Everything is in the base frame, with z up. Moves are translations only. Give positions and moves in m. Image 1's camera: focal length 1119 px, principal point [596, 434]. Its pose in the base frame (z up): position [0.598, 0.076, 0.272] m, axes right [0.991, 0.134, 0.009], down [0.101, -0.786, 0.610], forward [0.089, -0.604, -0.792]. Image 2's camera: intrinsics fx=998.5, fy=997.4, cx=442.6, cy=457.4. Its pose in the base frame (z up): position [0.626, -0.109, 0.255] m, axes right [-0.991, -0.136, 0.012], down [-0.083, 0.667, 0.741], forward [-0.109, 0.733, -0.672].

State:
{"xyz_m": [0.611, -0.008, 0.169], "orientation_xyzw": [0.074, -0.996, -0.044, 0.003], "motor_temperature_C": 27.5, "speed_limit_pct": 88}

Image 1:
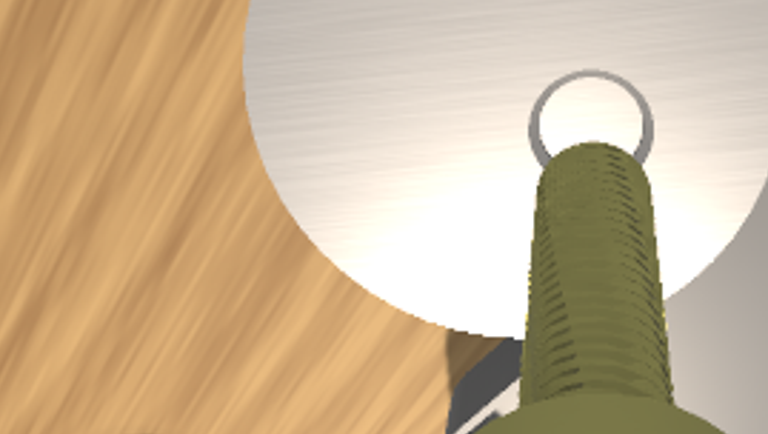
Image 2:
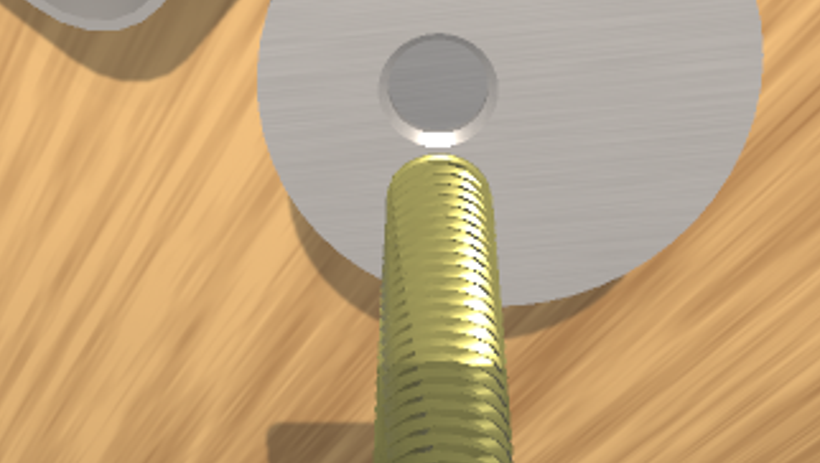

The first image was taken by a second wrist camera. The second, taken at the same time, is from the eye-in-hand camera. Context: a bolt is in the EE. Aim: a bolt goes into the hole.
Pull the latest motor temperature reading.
27.5 C
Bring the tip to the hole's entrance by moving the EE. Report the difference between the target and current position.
[0.000, -0.003, -0.034]
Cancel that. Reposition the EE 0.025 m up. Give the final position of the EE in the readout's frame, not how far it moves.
[0.611, -0.008, 0.194]
